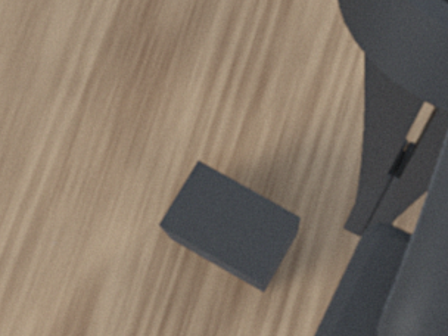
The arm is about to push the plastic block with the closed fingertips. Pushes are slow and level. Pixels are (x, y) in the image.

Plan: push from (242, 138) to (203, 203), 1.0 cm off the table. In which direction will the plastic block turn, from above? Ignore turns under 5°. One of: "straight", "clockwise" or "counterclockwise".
counterclockwise

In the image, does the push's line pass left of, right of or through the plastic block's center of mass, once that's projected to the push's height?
Left of it

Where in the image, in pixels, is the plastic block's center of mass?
(232, 229)

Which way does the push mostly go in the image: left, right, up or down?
down
